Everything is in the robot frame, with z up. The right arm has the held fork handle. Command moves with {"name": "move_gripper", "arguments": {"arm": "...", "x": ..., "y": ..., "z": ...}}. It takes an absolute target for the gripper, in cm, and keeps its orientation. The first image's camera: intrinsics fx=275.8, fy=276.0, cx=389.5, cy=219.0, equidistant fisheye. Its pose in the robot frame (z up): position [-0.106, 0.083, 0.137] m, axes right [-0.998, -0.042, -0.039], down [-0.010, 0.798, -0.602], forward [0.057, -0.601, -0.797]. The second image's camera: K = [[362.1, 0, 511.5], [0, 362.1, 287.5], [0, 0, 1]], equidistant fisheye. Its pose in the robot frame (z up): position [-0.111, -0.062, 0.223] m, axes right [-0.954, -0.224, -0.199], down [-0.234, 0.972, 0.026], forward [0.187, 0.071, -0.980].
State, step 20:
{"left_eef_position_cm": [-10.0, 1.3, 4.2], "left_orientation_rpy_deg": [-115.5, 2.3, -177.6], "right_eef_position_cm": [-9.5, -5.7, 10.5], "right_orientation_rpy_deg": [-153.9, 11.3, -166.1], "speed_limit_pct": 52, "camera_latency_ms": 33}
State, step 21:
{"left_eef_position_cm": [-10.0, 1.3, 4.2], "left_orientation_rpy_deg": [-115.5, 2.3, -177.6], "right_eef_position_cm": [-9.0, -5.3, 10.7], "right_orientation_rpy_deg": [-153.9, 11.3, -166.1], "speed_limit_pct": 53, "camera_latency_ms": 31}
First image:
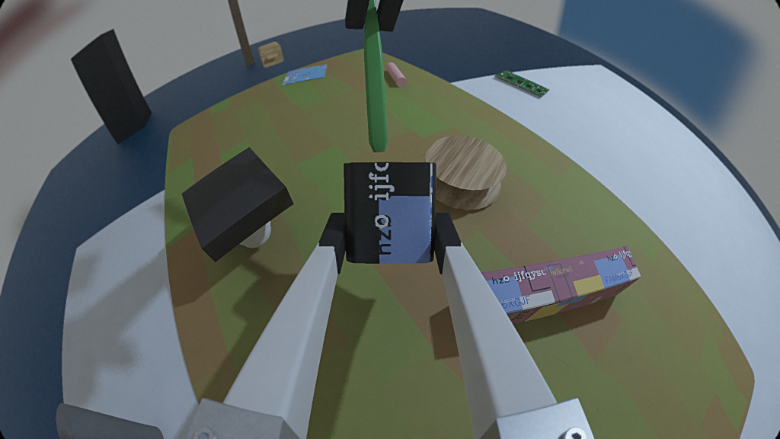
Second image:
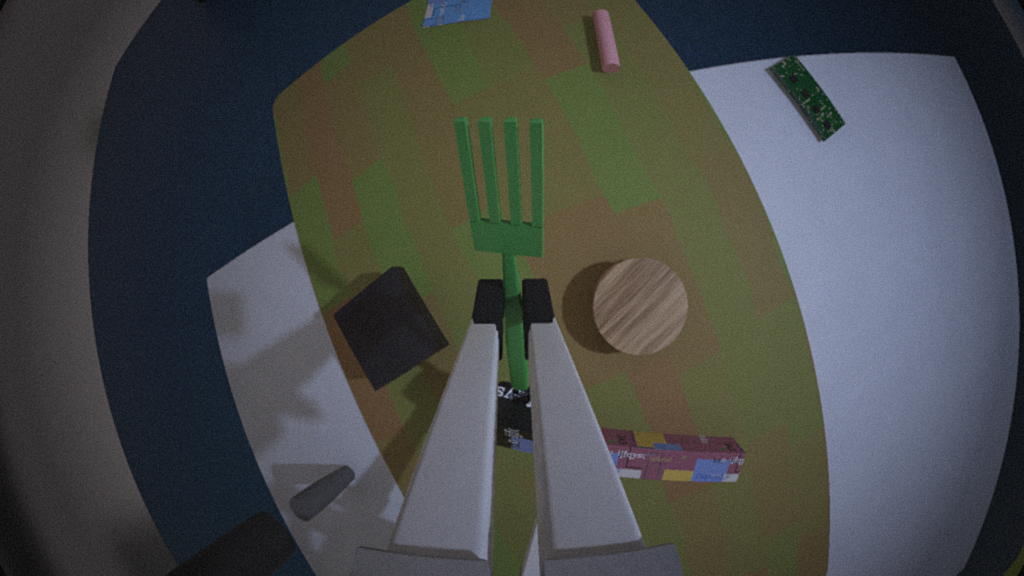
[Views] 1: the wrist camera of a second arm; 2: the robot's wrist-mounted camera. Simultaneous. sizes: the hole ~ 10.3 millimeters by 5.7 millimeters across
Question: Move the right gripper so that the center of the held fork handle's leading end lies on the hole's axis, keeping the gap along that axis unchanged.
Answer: {"name": "move_gripper", "arguments": {"arm": "right", "x": -9.1, "y": -5.1, "z": 10.9}}

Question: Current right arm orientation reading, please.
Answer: [-153.9, 11.3, -166.1]

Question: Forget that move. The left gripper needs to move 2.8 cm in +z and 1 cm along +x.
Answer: {"name": "move_gripper", "arguments": {"arm": "left", "x": -9.0, "y": 1.3, "z": 7.0}}
